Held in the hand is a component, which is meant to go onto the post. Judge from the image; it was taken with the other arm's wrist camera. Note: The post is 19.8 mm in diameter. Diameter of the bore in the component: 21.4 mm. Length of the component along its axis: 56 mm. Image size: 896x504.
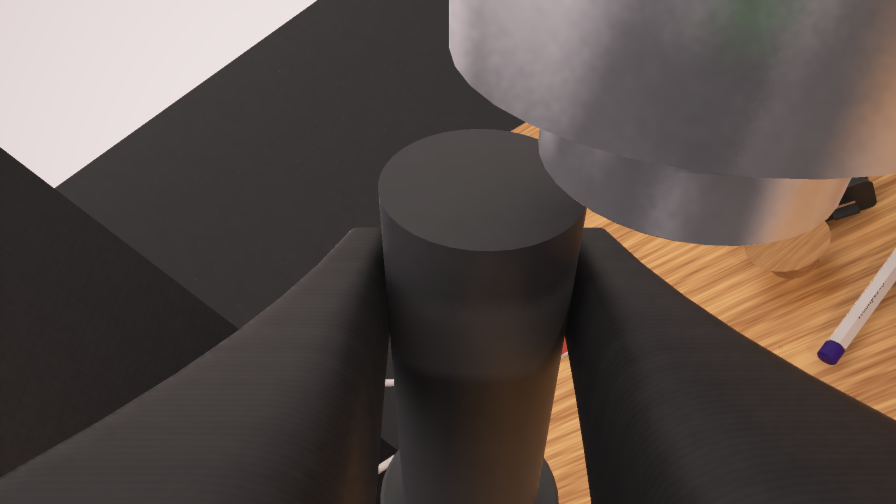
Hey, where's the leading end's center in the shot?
[683, 155]
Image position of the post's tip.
[483, 182]
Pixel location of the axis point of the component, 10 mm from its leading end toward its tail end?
[714, 40]
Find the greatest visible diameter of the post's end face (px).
210 px
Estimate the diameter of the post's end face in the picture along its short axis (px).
121 px
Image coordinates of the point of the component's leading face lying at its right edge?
[837, 173]
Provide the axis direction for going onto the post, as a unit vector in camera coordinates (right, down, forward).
[0.00, 0.76, 0.65]
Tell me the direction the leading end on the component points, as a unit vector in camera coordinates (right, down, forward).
[0.00, 0.76, 0.65]
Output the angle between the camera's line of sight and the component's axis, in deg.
60°
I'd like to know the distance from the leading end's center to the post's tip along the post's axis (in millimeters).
5.7 mm
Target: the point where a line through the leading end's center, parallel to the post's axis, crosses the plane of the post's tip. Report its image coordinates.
[668, 209]
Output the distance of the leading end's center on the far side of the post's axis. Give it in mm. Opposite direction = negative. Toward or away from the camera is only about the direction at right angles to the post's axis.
-0.3
